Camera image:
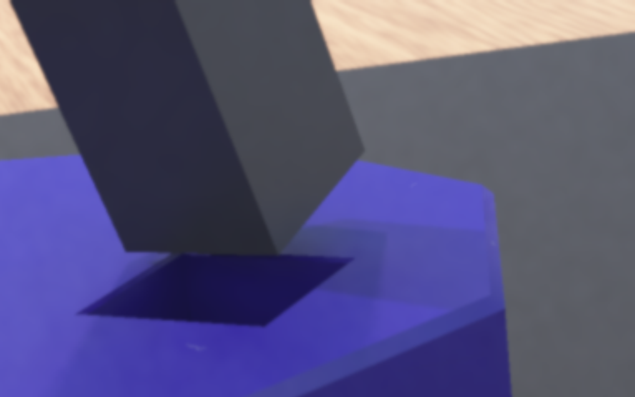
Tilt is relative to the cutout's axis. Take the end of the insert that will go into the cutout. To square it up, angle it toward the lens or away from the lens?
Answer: Toward the lens

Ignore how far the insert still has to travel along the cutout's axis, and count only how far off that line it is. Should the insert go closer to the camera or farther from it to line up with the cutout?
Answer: Closer

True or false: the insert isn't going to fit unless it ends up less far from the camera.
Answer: True

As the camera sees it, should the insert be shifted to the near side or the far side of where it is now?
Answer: the near side

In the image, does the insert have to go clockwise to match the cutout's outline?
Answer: No.

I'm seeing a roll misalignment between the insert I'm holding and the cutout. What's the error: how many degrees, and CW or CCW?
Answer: 6° CW

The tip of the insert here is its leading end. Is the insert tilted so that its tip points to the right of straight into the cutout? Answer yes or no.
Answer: yes

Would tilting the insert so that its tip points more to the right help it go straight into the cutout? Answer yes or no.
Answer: no

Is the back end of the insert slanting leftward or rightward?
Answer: It slants leftward.

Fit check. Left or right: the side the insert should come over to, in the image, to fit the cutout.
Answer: Left
